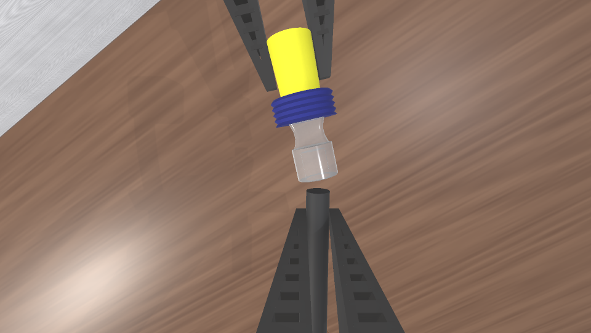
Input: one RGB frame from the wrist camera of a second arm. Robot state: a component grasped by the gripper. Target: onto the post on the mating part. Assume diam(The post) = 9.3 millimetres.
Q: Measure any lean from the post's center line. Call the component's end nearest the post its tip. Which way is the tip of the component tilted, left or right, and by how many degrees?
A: Right, 13 degrees
